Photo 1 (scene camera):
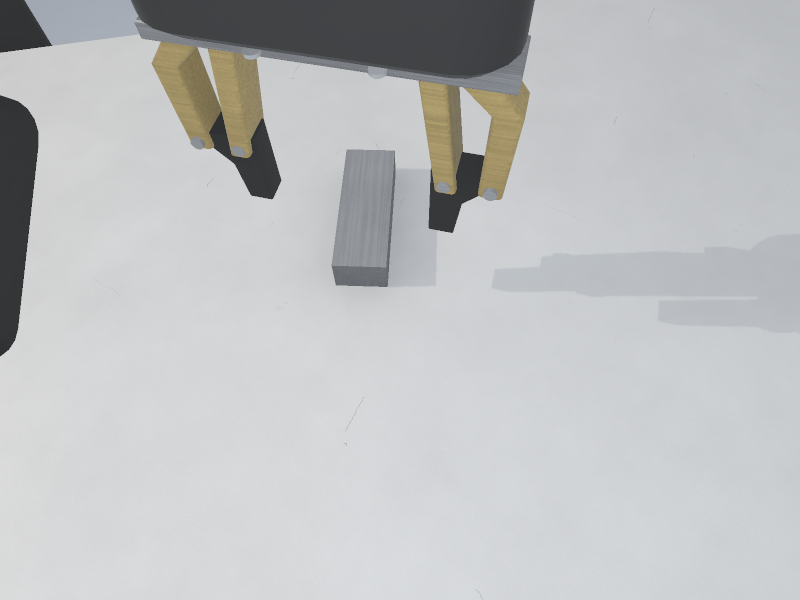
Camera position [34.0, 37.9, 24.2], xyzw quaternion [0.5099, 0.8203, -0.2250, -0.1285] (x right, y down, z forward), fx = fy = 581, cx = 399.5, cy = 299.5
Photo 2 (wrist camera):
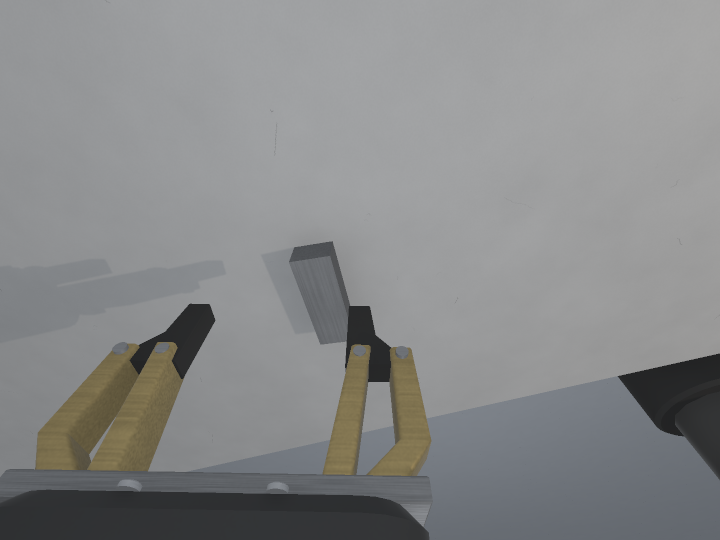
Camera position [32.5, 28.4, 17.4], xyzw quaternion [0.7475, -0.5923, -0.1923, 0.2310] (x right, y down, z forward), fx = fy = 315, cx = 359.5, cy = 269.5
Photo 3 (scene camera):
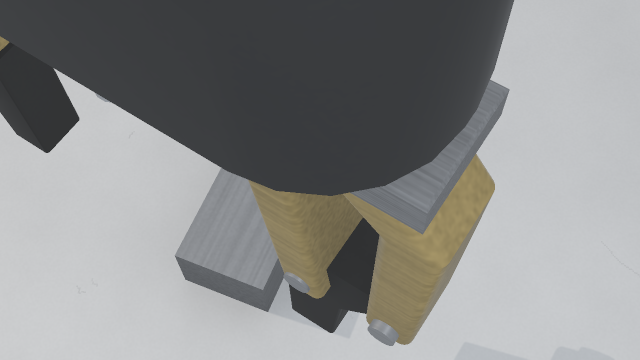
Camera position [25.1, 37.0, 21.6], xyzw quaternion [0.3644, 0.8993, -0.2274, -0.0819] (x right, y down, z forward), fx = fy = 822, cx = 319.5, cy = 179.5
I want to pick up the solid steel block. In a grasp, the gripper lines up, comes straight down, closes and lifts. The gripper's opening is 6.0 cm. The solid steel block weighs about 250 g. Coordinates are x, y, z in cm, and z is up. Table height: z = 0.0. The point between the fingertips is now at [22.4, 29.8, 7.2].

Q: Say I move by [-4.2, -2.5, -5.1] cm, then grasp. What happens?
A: The fingers miss it, and close on air.

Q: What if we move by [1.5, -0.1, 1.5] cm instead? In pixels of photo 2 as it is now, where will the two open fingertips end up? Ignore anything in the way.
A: [197, 311] and [357, 313]

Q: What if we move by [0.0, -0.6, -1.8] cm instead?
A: [240, 290] and [362, 291]

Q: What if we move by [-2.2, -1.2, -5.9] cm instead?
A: [270, 278] and [364, 279]

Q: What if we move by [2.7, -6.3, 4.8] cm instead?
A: [367, 396] and [574, 399]
